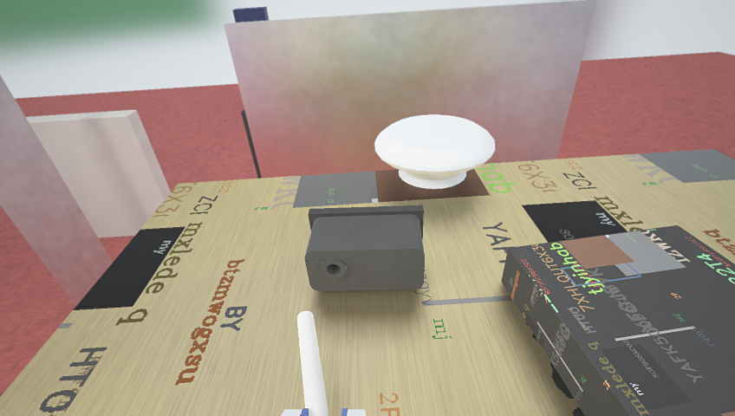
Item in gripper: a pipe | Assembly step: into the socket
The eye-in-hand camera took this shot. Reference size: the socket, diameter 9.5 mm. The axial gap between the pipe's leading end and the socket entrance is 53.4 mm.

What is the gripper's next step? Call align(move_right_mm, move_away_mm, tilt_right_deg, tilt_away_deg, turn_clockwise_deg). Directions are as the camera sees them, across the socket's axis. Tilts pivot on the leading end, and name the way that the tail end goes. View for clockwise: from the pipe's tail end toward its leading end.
align(11.0, 14.5, -13, 13, 0)
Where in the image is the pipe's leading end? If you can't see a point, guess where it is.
(305, 317)
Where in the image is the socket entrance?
(333, 269)
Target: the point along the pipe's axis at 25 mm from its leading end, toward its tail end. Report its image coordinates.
(309, 354)
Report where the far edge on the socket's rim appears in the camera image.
(332, 274)
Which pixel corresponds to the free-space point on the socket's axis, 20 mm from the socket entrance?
(330, 291)
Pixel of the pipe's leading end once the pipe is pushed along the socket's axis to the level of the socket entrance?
(319, 250)
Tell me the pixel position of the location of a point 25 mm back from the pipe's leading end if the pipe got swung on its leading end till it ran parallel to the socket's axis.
(295, 361)
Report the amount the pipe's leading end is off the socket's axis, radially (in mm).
18.2 mm
